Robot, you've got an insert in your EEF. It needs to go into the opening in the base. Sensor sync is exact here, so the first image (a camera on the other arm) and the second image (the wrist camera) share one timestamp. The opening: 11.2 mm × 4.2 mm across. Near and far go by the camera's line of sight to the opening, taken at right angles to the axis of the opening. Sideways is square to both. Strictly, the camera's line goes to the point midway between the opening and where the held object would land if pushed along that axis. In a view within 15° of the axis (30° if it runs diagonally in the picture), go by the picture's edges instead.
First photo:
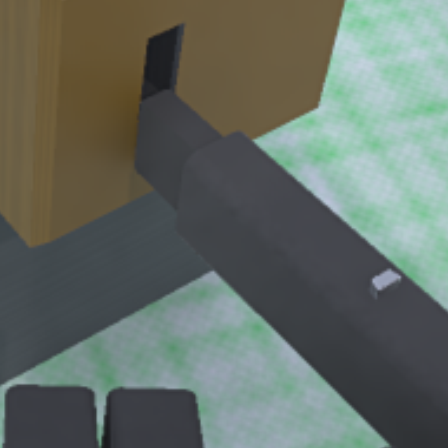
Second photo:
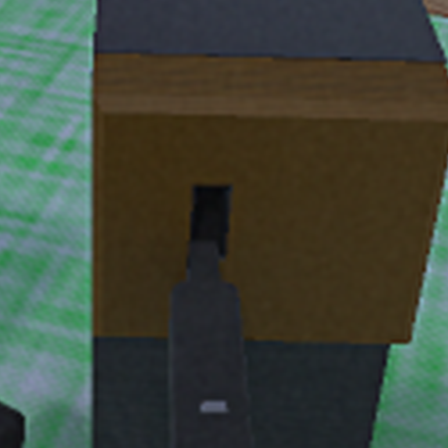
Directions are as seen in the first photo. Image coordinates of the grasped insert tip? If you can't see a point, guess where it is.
(150, 128)
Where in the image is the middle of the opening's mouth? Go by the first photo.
(160, 72)
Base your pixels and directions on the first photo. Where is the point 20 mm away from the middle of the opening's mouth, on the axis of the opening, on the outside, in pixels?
(285, 186)
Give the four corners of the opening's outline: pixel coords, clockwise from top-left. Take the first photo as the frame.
(150, 40), (181, 26), (170, 102), (141, 116)
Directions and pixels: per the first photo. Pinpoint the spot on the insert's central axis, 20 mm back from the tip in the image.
(269, 240)
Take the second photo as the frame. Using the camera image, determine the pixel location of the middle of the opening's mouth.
(209, 223)
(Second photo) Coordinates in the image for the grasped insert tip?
(200, 273)
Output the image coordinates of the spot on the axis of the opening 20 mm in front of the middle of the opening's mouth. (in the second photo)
(215, 324)
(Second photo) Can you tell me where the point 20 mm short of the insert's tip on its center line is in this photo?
(205, 373)
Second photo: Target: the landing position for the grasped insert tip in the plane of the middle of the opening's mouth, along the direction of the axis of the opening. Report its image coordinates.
(200, 271)
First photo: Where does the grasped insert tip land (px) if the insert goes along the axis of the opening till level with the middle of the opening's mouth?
(148, 127)
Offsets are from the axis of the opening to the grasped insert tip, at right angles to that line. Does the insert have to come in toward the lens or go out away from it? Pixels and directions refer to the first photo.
in
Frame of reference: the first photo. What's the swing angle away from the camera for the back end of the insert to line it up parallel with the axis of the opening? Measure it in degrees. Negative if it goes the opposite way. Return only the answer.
1
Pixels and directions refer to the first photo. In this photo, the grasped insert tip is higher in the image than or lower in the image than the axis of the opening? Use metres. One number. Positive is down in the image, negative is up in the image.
0.005
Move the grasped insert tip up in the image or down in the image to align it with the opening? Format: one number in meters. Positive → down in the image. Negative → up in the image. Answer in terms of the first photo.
-0.005
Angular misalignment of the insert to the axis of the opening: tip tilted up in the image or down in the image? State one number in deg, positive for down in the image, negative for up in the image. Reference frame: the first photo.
1
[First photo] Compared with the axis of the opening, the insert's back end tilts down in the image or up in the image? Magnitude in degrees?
1° up
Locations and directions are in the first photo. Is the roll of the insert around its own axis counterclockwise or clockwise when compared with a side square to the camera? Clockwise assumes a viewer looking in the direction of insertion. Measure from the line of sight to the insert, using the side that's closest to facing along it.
clockwise
